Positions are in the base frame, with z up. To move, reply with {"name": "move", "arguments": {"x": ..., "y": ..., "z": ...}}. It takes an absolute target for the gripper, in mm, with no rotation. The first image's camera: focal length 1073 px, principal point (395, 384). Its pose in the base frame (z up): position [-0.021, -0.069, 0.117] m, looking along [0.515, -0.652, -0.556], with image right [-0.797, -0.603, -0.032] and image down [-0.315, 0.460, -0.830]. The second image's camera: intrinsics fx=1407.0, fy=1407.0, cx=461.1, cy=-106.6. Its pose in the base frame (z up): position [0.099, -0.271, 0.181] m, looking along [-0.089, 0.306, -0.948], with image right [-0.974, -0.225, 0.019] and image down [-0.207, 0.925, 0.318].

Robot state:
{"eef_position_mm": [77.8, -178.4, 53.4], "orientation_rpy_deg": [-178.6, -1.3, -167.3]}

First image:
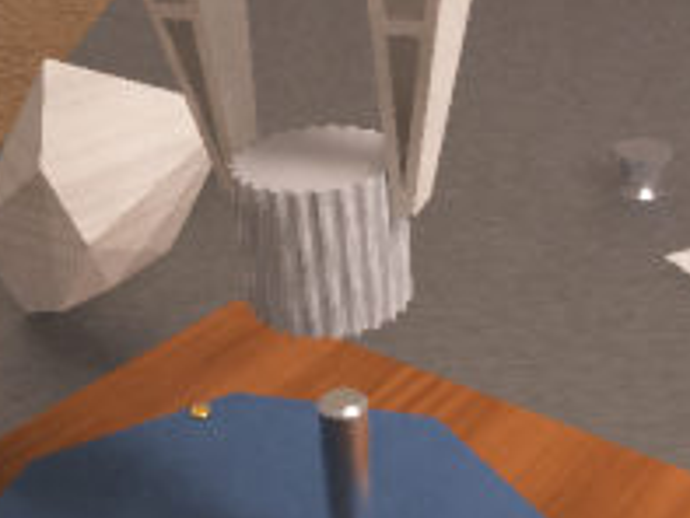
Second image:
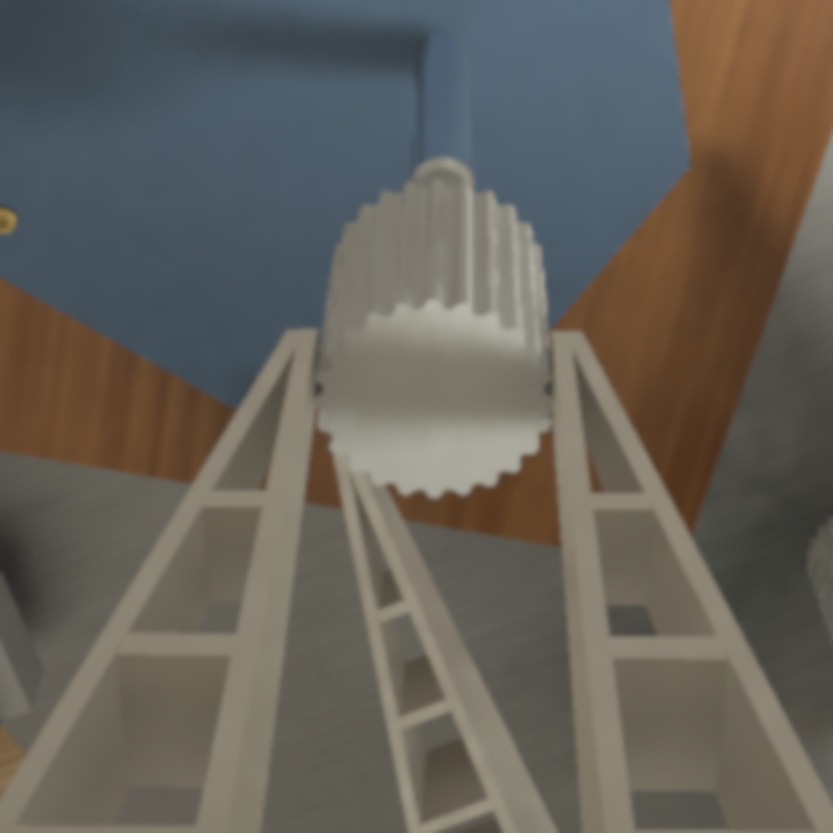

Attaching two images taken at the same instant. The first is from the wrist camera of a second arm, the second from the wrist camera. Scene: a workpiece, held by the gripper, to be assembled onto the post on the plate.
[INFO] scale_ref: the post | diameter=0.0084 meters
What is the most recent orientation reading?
[-178.6, -1.3, -167.3]
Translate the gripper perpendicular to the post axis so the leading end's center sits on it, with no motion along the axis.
{"name": "move", "arguments": {"x": 77.1, "y": -178.4, "z": 53.4}}
